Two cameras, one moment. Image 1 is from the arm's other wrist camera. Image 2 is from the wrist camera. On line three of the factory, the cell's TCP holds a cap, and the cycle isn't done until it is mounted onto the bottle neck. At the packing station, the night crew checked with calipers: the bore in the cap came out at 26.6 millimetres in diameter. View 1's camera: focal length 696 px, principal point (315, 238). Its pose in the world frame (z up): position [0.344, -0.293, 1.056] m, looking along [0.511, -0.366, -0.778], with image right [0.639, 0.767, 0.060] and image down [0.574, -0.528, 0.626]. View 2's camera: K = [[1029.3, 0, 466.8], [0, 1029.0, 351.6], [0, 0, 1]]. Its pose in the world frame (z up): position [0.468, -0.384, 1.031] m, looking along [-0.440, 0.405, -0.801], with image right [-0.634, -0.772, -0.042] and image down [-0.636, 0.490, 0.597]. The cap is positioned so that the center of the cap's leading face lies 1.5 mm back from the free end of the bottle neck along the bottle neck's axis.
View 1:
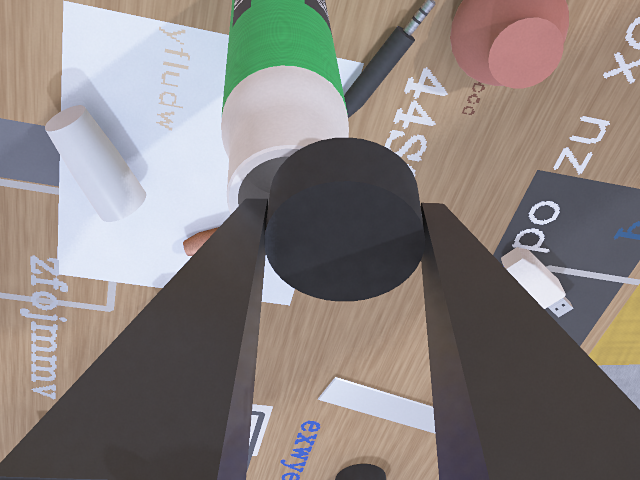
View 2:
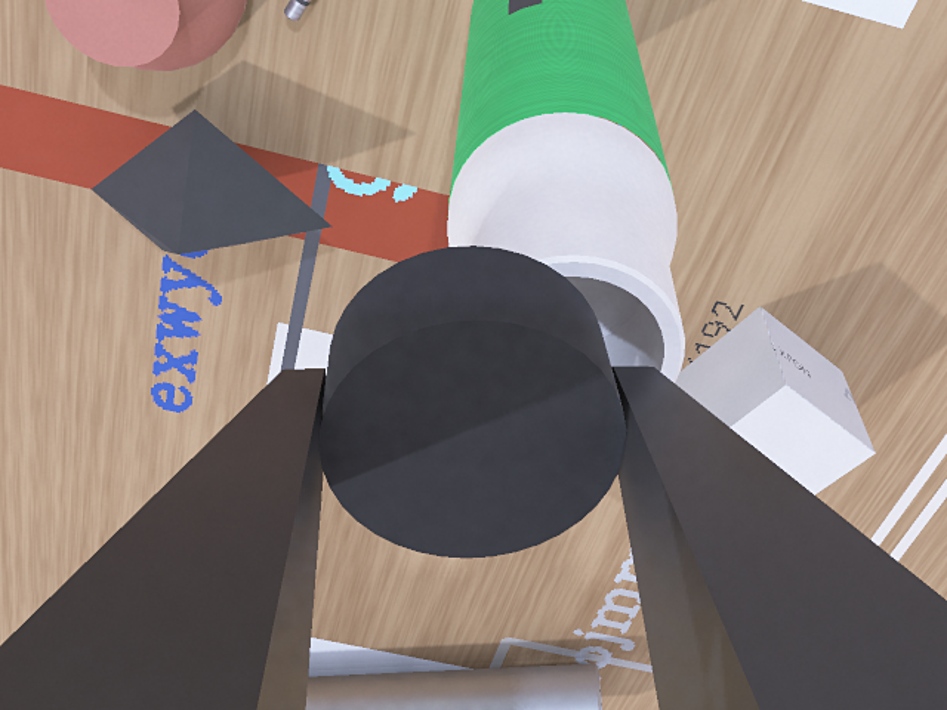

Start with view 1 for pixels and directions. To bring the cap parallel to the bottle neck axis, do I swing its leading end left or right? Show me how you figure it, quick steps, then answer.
Leading end at (343, 199)
10 mm back along its center line: (344, 230)
If it were straight, that would be at (348, 229)
The difference has a component of 4.4 px left
At about 5.11 px/mm, that's 4.4 / 5.11 = 0.9 mm
Its back end leans asin(0.9 / 10) = 5° that way, so its leading end points right
Answer: left

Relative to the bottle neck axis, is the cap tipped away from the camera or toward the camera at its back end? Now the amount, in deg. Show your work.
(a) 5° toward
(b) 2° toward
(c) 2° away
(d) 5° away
If it were straight, the cap would be seen about 36° from end-on
It's seen about 38° from end-on
Its back end leans 38 - 36 = 2° away from the camera, so its leading end points toward the camera
Answer: c
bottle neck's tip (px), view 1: (288, 199)
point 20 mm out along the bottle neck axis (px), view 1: (291, 262)
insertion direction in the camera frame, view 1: [-0.06, -0.63, 0.78]
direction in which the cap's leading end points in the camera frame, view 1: [0.02, -0.66, 0.75]
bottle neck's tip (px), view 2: (569, 356)
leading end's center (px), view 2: (467, 365)
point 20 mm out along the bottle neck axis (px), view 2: (576, 480)
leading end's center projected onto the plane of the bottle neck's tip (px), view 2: (467, 357)
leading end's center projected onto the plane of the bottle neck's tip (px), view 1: (343, 195)
